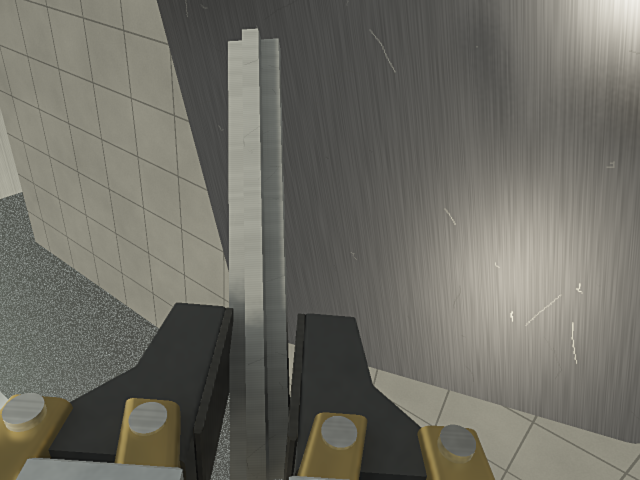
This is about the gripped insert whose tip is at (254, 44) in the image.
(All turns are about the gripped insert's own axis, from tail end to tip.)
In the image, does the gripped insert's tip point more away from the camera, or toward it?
away
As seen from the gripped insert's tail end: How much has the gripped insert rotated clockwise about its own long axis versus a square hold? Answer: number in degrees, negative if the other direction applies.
-5
